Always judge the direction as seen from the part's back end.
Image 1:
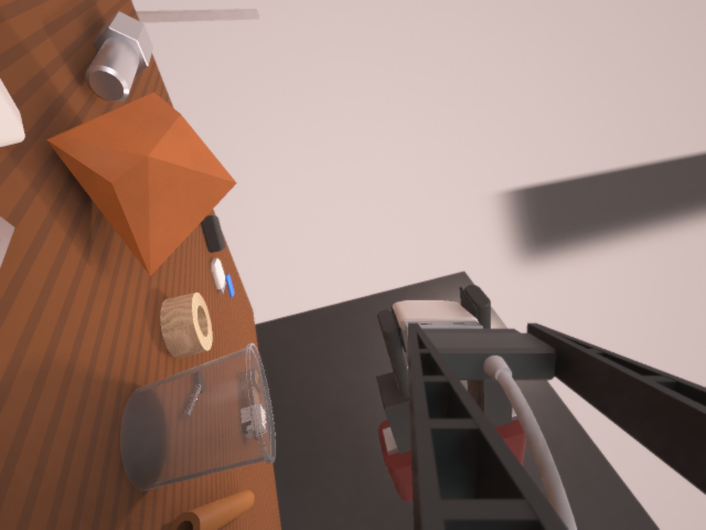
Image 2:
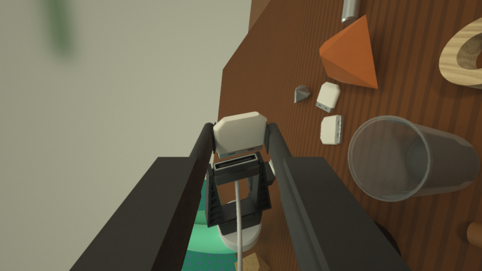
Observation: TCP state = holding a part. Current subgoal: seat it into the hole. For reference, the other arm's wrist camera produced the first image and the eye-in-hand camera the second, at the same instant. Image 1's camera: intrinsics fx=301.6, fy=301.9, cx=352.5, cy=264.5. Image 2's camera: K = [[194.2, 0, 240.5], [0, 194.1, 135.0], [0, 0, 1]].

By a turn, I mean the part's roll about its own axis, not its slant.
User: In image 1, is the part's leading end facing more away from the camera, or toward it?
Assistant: Toward
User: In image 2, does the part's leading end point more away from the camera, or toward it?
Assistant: Away
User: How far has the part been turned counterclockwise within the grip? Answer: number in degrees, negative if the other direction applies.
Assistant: +16.7
